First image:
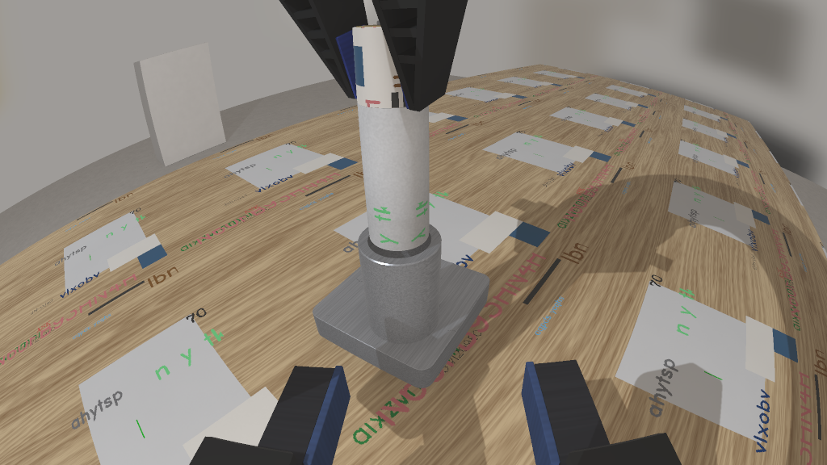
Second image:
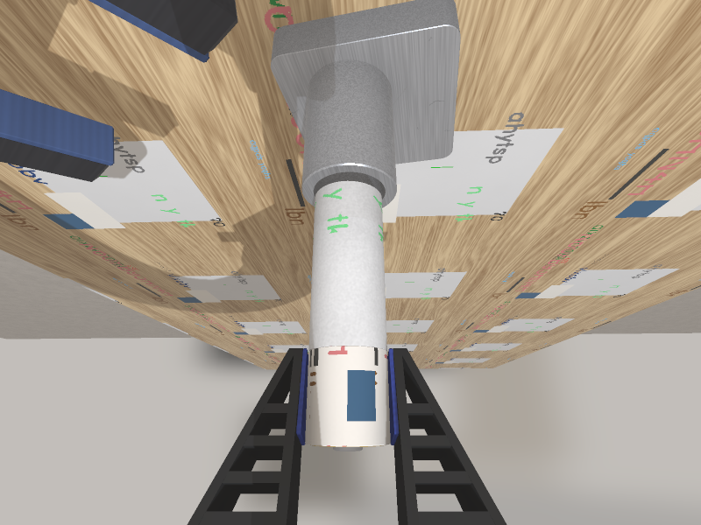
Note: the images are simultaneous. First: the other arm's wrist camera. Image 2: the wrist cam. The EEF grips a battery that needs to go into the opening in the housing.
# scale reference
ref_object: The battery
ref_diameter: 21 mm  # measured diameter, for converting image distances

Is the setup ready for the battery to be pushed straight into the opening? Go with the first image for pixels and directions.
Yes. It's lined up and straight, so guide it straight in.
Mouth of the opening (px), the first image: [399, 238]
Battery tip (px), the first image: [399, 234]
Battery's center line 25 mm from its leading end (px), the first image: [396, 168]
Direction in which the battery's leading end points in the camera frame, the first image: [0.02, 0.83, 0.56]
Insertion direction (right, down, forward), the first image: [0.02, 0.83, 0.56]
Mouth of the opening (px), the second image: [349, 193]
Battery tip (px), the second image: [348, 198]
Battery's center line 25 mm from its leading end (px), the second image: [348, 273]
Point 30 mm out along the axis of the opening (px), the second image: [349, 282]
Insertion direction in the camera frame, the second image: [0.00, -0.93, 0.37]
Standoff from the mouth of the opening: 2.2 mm
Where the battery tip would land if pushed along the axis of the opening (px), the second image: [348, 192]
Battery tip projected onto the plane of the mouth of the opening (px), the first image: [399, 239]
